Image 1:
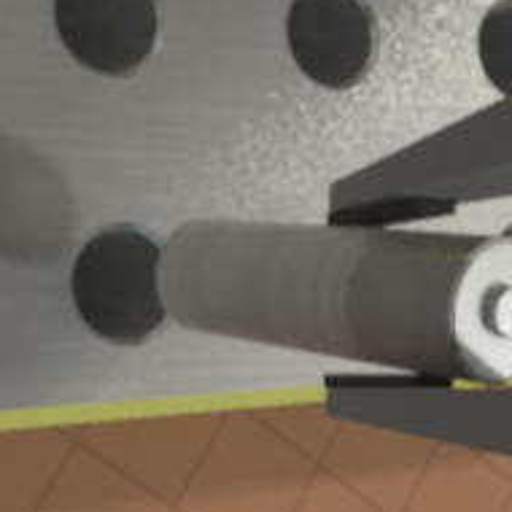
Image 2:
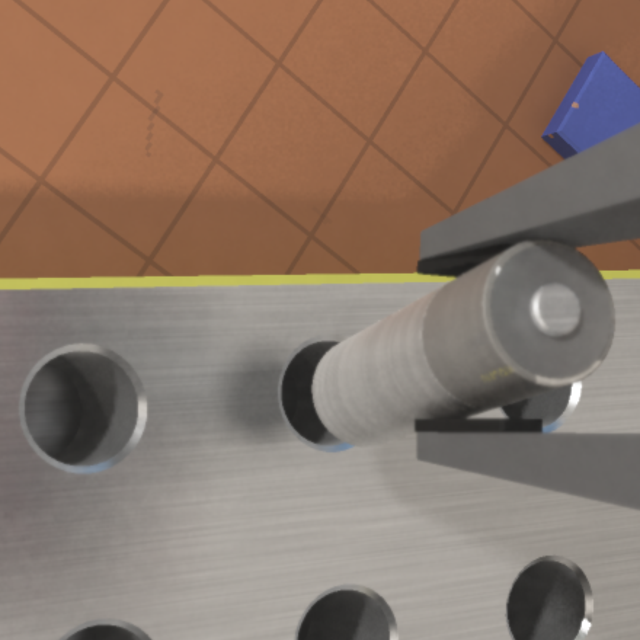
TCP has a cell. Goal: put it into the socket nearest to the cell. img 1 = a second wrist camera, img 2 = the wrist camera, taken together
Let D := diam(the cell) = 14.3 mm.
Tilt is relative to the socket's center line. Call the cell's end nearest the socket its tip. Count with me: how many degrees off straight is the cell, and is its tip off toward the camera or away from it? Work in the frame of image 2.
6 degrees, away from the camera.

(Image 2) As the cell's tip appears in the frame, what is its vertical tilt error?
Tip tilted down

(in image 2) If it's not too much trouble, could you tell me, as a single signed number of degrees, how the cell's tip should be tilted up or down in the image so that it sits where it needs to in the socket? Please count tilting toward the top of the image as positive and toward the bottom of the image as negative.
+8°

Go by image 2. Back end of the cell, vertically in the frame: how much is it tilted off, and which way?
8°, up

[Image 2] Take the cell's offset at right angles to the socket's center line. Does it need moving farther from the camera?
Yes.
